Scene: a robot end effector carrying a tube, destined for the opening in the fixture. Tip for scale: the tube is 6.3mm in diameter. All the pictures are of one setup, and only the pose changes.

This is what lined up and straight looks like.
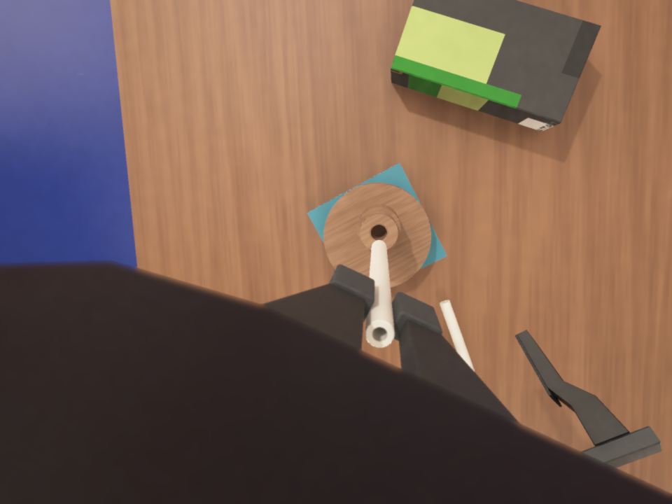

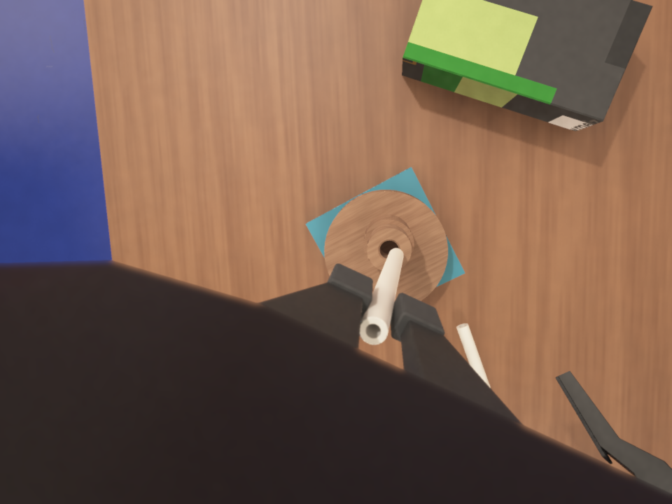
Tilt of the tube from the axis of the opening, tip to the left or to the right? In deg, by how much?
5 degrees right
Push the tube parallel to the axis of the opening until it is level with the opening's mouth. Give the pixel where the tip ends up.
(395, 253)
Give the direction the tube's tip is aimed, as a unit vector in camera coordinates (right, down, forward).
[0.18, -0.16, 0.97]
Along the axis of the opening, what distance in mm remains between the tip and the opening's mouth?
Can't tell exactly from nearly end-on: probably 0 to 12 mm. A look from the side would settle it.

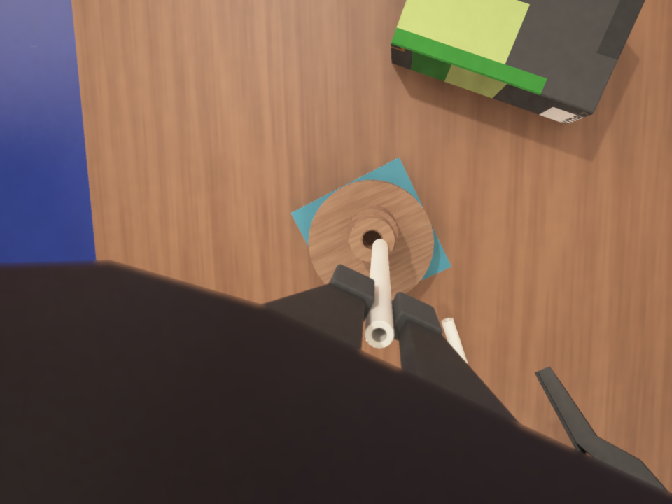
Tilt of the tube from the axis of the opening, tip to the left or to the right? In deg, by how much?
0 degrees
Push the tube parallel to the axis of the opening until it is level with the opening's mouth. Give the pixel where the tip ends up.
(380, 246)
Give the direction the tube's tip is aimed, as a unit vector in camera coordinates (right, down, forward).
[0.10, -0.21, 0.97]
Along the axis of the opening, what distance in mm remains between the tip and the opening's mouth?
Can't tell exactly from nearly end-on: probably 0 to 8 mm. A look from the side would settle it.

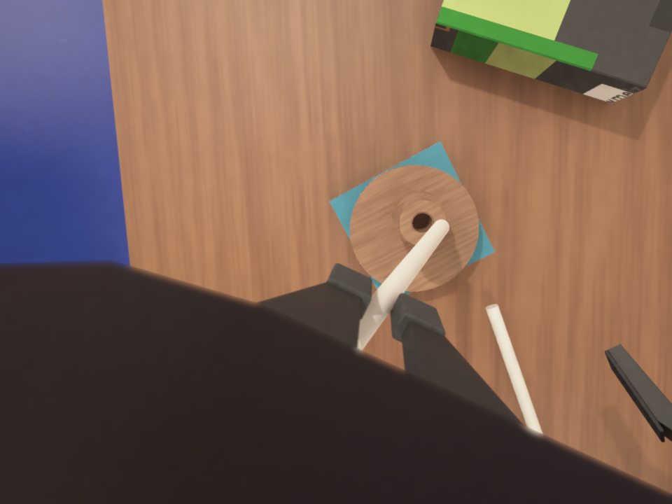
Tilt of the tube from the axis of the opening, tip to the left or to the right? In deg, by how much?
20 degrees right
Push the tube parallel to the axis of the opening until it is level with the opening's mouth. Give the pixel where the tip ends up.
(440, 225)
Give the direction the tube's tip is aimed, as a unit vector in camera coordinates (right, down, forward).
[0.42, -0.32, 0.85]
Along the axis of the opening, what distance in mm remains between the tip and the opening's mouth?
Can't tell exactly from nearly end-on: probably 0 to 12 mm. A look from the side would settle it.

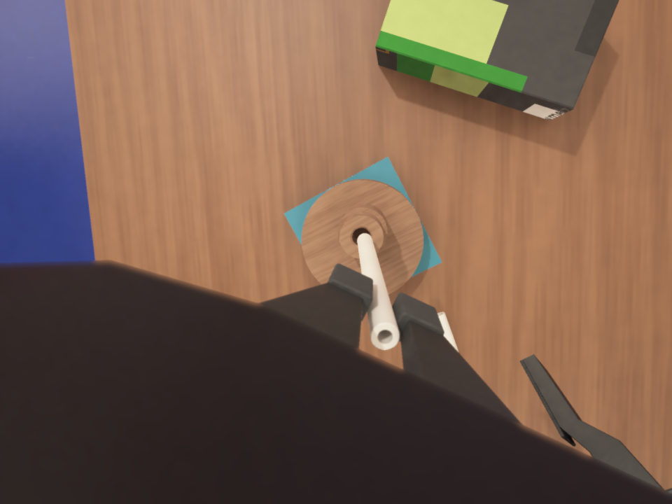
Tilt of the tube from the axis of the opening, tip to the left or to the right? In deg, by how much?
4 degrees left
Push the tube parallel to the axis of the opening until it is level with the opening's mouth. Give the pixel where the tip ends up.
(365, 238)
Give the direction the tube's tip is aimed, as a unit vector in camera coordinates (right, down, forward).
[0.02, -0.24, 0.97]
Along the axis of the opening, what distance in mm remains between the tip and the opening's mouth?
Can't tell exactly from nearly end-on: probably 0 to 14 mm. A look from the side would settle it.

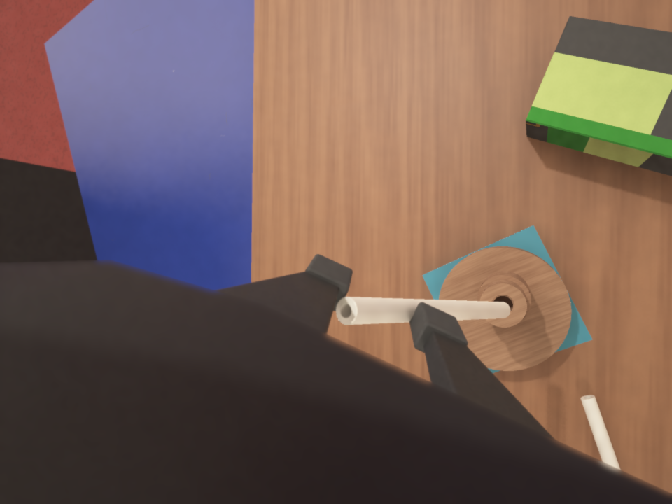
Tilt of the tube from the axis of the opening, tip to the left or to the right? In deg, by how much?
19 degrees right
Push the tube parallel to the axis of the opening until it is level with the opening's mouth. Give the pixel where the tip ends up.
(503, 300)
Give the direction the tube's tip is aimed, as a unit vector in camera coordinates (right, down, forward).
[0.66, 0.10, 0.75]
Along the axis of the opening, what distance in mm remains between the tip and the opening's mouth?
Can't tell exactly from nearly end-on: probably 8 to 29 mm. A look from the side would settle it.

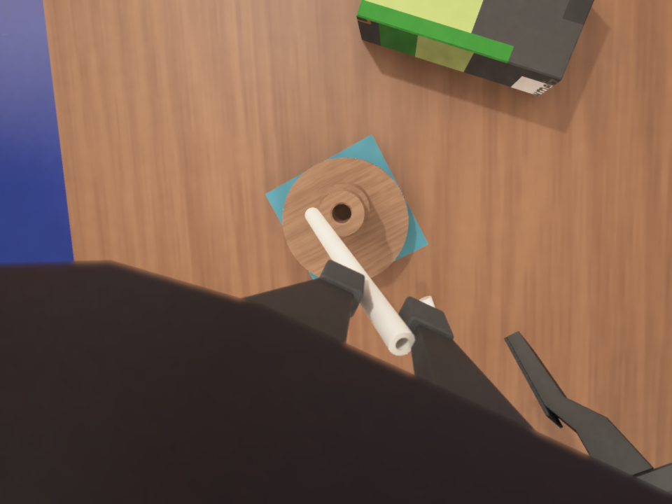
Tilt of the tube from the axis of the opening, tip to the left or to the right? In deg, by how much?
20 degrees left
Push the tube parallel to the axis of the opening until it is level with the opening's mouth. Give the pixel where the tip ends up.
(314, 213)
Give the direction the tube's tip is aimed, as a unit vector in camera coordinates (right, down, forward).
[-0.26, -0.37, 0.89]
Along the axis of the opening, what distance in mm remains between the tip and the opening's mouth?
Can't tell exactly from nearly end-on: probably 0 to 13 mm. A look from the side would settle it.

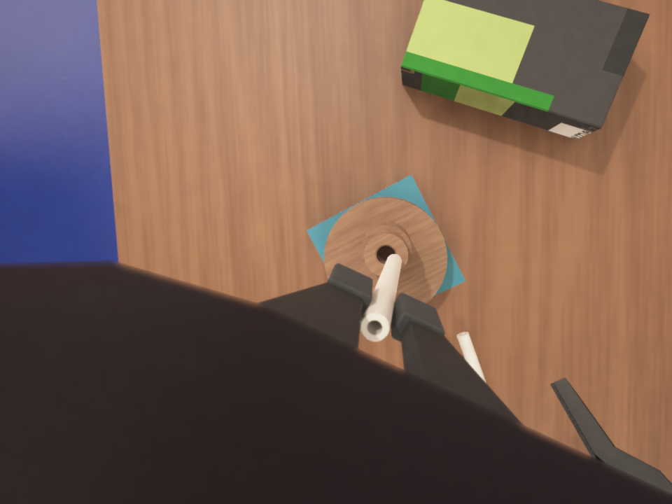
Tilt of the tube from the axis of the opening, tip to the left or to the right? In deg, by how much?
3 degrees right
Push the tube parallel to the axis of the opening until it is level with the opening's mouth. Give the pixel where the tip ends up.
(394, 259)
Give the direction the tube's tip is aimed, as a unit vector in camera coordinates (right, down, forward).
[0.17, -0.13, 0.98]
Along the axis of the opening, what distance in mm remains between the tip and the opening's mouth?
Can't tell exactly from nearly end-on: probably 0 to 12 mm. A look from the side would settle it.
